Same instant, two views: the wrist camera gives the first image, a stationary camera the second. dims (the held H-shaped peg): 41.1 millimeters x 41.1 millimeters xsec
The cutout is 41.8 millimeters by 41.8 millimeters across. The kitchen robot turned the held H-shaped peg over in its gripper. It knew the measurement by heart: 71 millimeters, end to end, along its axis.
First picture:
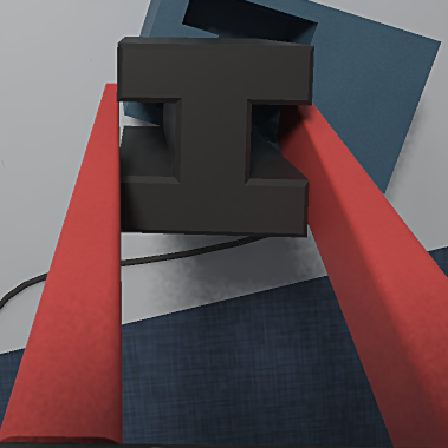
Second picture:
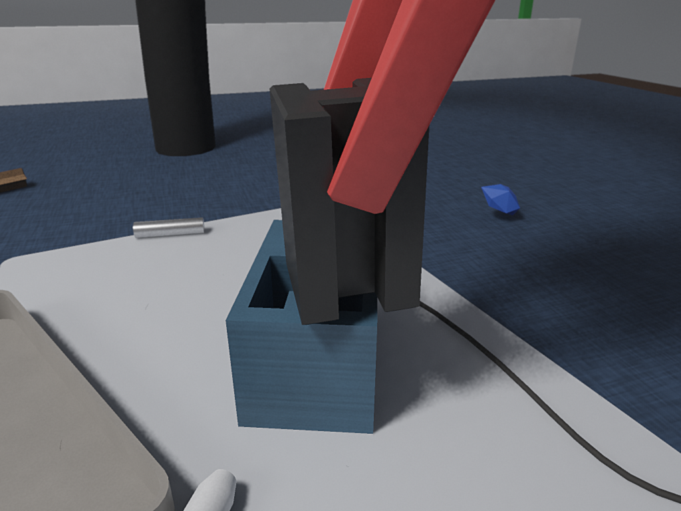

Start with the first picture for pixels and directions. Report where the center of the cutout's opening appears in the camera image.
(235, 65)
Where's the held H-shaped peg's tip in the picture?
(188, 101)
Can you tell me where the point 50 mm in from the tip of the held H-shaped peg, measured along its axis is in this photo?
(203, 126)
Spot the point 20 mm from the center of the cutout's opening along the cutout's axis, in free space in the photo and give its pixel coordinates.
(248, 72)
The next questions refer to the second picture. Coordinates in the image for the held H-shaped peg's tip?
(348, 286)
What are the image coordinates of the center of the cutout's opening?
(311, 281)
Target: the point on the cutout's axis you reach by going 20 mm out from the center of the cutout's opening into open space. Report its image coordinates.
(310, 235)
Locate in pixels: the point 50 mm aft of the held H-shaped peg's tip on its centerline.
(344, 157)
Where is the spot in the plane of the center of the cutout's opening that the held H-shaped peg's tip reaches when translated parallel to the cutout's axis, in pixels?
(348, 298)
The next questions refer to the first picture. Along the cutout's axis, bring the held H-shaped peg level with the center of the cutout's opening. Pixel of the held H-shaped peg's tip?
(186, 99)
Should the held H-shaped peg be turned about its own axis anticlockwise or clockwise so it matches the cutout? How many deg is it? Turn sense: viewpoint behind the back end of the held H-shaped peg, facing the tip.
clockwise, 16°
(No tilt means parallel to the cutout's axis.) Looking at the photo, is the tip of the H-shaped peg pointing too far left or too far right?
It's pointing too far right.
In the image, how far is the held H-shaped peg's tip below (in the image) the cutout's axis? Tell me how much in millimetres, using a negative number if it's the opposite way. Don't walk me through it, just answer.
11.2
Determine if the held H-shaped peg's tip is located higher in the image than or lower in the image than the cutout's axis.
lower
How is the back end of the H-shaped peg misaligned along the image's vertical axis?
Tilted up
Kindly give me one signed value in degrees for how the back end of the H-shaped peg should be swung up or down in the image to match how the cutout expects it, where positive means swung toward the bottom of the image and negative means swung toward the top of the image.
+2°
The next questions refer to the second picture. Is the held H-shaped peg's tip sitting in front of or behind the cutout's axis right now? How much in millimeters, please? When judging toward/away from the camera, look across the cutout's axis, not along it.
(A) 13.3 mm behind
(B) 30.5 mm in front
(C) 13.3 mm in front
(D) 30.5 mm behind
C
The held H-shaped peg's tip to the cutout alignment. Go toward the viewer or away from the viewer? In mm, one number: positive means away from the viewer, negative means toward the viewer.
13.3
